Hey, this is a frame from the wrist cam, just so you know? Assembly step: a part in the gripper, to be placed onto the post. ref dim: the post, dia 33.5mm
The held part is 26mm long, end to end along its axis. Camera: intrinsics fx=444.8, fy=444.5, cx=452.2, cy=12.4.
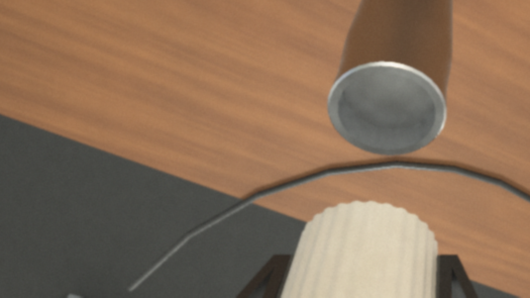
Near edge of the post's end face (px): (395, 66)
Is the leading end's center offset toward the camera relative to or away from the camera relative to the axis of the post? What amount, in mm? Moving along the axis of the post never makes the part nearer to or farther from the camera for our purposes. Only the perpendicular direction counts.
33.9 mm away
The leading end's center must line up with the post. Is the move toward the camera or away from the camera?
Toward
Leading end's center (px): (369, 247)
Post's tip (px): (386, 113)
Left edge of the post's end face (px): (329, 103)
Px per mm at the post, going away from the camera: 2.8
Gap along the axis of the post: 17.3 mm
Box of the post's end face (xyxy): [329, 65, 443, 155]
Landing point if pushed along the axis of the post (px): (378, 196)
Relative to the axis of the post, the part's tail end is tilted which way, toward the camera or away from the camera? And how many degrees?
0.0°
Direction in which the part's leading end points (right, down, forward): [0.00, -0.46, 0.89]
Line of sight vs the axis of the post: 41.0°
